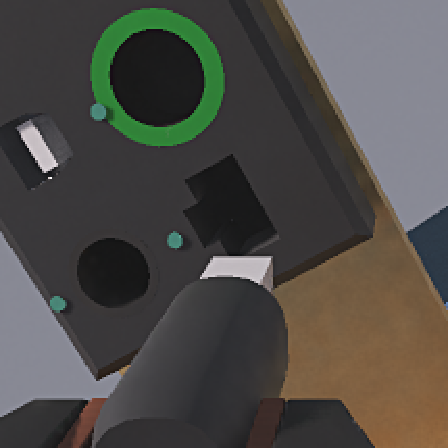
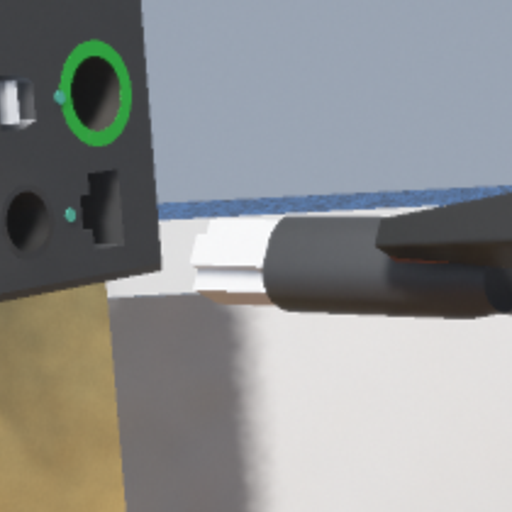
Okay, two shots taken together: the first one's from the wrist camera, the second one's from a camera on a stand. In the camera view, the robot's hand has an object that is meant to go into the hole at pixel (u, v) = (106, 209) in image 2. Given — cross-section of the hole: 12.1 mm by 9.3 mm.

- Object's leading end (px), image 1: [245, 306]
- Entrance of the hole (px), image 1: [232, 209]
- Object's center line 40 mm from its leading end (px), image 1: [191, 424]
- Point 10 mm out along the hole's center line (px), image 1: [222, 224]
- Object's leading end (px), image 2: [213, 261]
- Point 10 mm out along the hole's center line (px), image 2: [152, 209]
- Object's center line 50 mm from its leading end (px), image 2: [475, 268]
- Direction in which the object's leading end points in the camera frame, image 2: [-0.80, -0.11, 0.59]
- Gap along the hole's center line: 21.9 mm
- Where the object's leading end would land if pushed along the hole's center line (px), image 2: [111, 259]
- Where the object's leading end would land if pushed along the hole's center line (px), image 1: [265, 263]
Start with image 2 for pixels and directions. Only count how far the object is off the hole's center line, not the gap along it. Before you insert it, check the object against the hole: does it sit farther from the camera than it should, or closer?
Farther
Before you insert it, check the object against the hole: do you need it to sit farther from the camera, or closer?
Closer
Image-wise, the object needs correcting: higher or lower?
Higher
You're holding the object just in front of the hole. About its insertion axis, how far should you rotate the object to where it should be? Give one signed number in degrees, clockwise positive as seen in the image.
-28°
